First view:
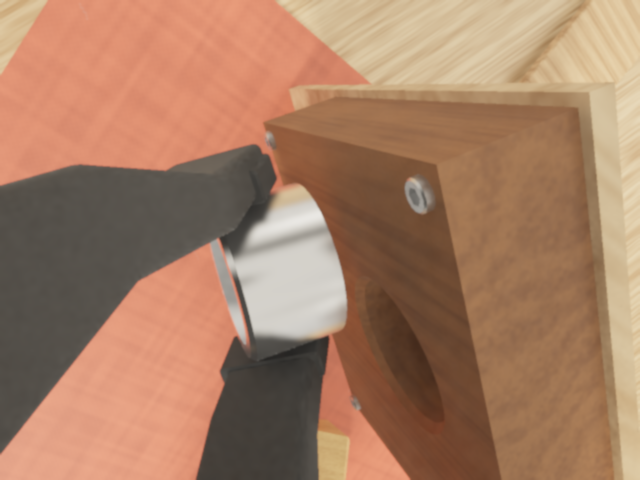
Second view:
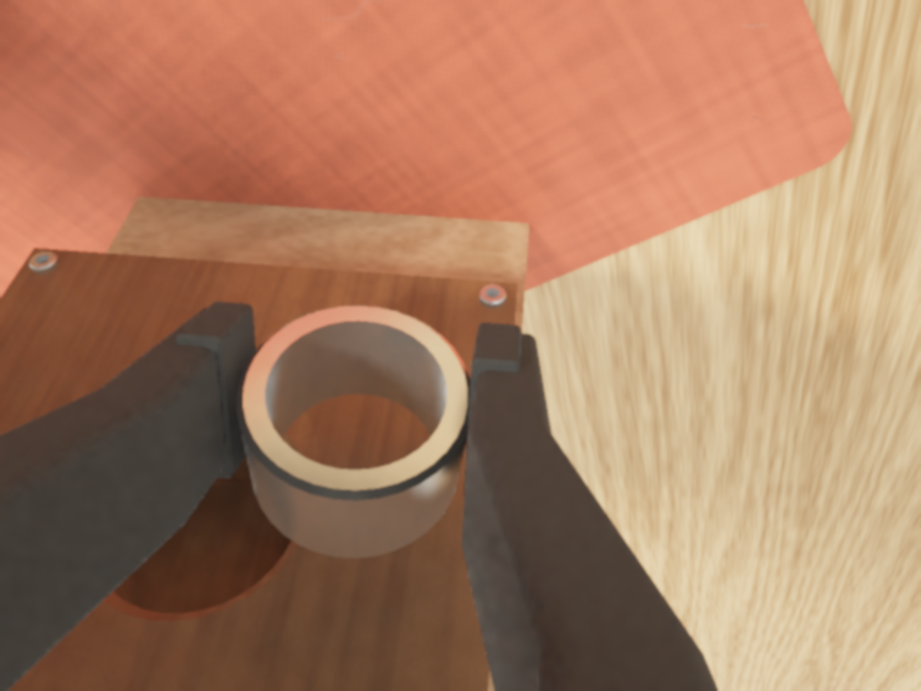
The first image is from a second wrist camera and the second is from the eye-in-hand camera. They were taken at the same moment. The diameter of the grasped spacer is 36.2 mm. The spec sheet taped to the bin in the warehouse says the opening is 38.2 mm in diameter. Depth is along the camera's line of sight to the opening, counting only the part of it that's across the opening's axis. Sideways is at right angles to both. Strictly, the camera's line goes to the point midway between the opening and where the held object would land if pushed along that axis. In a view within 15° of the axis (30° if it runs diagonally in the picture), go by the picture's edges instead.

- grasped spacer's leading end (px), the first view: [313, 257]
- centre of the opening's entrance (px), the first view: [394, 353]
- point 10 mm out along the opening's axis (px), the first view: [359, 371]
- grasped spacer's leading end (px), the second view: [357, 459]
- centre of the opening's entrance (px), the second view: [195, 505]
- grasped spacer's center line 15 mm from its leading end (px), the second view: [357, 412]
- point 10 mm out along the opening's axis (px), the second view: [179, 478]
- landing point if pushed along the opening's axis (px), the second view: [363, 489]
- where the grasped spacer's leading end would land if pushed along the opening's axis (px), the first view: [354, 240]

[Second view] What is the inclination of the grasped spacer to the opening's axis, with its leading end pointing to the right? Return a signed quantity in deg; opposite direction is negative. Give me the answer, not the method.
-5

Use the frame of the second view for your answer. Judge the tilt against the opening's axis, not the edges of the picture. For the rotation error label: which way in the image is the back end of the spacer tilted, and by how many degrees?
Right, 5°

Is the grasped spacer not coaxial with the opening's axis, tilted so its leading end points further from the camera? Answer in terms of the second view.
yes

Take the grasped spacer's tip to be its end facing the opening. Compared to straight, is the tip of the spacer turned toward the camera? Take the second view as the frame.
No

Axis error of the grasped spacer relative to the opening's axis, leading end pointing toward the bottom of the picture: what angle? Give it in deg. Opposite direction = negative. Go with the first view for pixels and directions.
+5

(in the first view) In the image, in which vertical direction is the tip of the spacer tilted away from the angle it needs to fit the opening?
Down
